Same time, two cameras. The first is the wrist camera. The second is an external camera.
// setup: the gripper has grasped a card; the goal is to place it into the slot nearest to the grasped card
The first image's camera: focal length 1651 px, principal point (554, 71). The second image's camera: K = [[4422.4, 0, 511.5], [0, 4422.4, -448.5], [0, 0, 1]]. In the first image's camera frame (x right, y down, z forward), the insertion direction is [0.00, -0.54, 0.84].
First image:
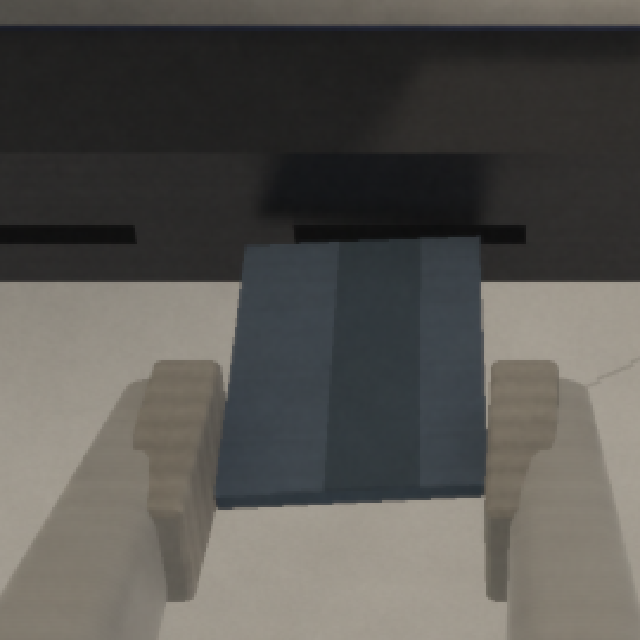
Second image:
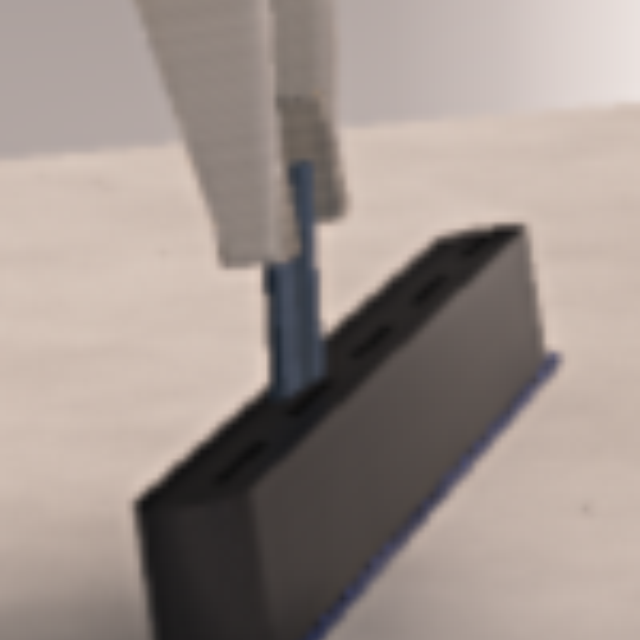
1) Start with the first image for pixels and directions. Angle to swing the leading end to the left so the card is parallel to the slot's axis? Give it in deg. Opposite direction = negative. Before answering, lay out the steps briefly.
Leading end at (363, 247)
30 mm back along its center line: (353, 478)
If it were straight, that would be at (330, 461)
The difference has a component of 24.9 px to the right
At about 11.34 px/mm, that's 24.9 / 11.34 = 2.2 mm
Its back end leans asin(2.2 / 30) = 4° that way, so its leading end points to the left
So: -4
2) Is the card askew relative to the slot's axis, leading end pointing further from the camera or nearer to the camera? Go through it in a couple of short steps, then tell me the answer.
If it were straight, the card would be seen about 39° from end-on
It's seen about 43° from end-on
Its back end leans 43 - 39 = 4° further from the camera, so its leading end points nearer to the camera
So: nearer
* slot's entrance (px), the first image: (409, 234)
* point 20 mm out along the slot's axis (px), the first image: (394, 366)
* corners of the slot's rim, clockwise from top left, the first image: (292, 225), (525, 225), (525, 243), (294, 243)
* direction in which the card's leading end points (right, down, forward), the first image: [-0.06, -0.60, 0.80]
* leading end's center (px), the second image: (298, 387)
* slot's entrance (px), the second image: (310, 398)
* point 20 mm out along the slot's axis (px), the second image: (290, 264)
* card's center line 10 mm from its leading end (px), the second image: (294, 319)
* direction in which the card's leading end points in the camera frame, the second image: [0.06, 1.00, -0.04]
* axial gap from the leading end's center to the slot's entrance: 2.6 mm
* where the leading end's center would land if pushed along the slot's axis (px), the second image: (300, 405)
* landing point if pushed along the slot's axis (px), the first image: (366, 231)
